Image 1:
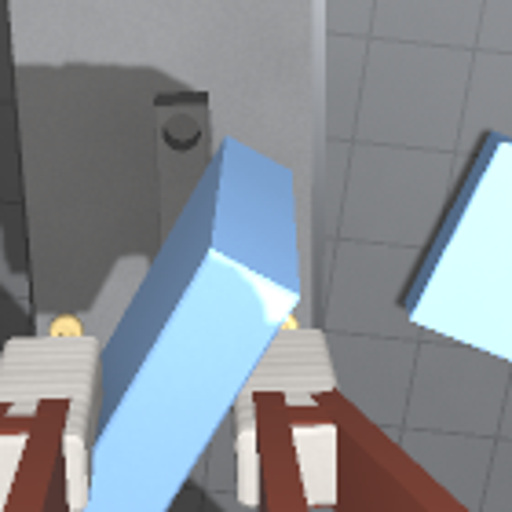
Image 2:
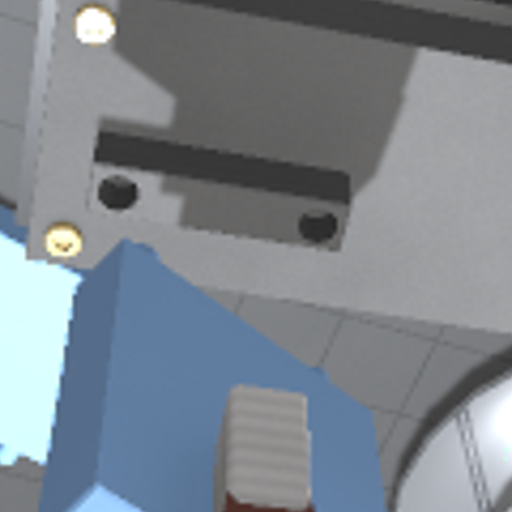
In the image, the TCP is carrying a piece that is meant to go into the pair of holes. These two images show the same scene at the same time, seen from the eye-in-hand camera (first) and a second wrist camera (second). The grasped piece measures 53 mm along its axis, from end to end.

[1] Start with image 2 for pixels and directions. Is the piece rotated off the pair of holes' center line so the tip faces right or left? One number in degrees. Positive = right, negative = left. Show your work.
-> Tip at (229,319)
10 mm back along its center line: (229,363)
If it were straight, that would be at (228,365)
The difference has a component of 0.8 px right
At about 7.88 px/mm, that's 0.8 / 7.88 = 0.1 mm
Its tail end leans asin(0.1 / 10) = 1° that way, so its tip points left
=> -1
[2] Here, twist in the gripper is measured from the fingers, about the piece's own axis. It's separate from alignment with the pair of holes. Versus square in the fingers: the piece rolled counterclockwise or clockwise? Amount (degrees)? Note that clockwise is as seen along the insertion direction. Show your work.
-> Across its tip, its midline runs from (127,247) to (324,386)
Square in the fingers, that would run from (99,300) to (355,337)
So it's rolled about 31° clockwise
=> clockwise, 31 degrees
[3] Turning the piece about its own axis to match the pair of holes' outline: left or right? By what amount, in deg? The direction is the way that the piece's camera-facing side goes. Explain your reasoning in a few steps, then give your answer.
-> Across its tip, its midline runs from (127,247) to (324,386)
Matched to the pair of holes, that would run from (99,300) to (355,337)
So it's rolled about 31° right
=> left, 31 degrees
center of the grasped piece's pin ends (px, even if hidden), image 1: (185,266)
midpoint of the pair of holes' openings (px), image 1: (184,223)
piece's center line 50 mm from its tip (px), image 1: (154,430)
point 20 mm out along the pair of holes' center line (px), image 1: (181,265)
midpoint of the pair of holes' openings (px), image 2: (219,209)
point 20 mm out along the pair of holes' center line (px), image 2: (216,287)
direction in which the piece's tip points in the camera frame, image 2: [-0.09, -0.53, 0.84]
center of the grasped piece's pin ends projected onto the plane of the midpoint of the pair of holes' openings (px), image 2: (231,216)
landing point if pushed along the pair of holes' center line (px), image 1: (189,211)
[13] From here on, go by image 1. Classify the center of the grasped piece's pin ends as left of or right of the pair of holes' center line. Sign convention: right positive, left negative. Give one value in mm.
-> 0.6
